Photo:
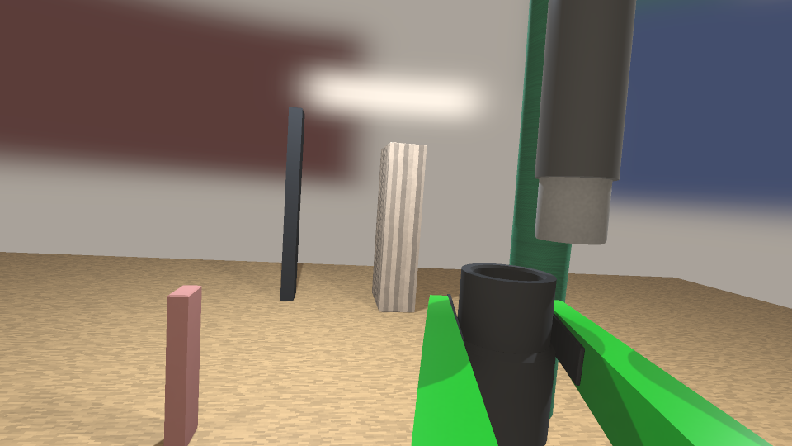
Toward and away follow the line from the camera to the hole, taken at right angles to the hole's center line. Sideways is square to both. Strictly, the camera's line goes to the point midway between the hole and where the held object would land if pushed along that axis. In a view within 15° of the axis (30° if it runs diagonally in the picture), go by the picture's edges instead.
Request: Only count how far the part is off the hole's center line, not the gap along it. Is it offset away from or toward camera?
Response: Away
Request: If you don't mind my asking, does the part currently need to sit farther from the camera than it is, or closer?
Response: closer
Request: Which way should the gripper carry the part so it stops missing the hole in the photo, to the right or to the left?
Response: It should carry it to the left.
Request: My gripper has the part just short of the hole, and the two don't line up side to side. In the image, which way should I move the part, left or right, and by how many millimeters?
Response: Left, 13.2 mm
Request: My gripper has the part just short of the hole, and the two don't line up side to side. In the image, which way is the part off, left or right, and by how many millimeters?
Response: Right, 13.2 mm
